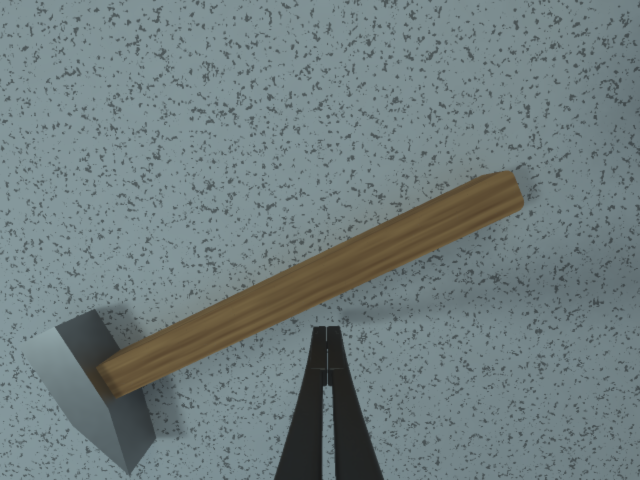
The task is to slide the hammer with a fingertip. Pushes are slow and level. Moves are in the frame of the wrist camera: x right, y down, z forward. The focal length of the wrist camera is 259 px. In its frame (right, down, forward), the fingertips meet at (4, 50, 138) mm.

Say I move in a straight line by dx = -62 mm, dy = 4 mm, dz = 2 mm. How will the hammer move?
It slides, and turns counterclockwise by about 10° (seen from above).

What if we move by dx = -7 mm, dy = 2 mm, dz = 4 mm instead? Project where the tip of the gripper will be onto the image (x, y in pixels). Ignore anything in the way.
(313, 333)
